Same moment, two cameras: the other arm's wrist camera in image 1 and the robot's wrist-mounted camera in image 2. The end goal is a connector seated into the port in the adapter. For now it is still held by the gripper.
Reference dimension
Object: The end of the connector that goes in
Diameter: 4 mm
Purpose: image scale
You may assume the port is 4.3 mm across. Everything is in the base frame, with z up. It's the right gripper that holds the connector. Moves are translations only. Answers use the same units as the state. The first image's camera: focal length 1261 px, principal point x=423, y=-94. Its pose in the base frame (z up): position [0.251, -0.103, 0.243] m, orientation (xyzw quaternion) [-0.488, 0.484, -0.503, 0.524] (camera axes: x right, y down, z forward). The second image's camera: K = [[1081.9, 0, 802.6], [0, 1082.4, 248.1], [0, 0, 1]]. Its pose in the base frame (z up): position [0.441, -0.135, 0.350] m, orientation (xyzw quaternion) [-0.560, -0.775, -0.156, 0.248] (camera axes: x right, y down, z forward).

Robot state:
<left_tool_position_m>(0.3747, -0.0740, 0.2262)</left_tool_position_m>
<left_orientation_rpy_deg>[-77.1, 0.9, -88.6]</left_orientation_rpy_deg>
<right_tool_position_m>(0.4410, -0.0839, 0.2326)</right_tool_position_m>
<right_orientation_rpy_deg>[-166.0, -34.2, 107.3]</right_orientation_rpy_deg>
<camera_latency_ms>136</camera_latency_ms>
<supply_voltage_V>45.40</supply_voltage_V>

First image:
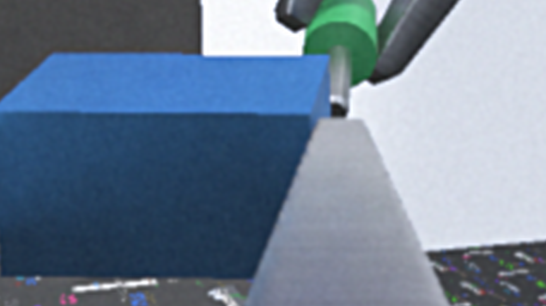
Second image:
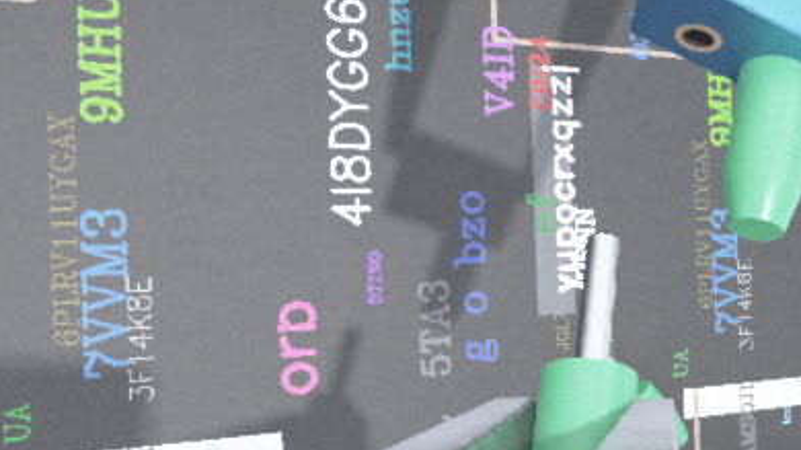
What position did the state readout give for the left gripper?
(0.3747, -0.0740, 0.2262)
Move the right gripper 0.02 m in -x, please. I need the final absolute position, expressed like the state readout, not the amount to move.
(0.4210, -0.0839, 0.2326)
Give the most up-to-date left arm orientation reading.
[-77.1, 0.9, -88.6]
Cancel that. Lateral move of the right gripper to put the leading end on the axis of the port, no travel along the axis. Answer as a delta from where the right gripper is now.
(-0.0013, 0.0047, 0.0057)
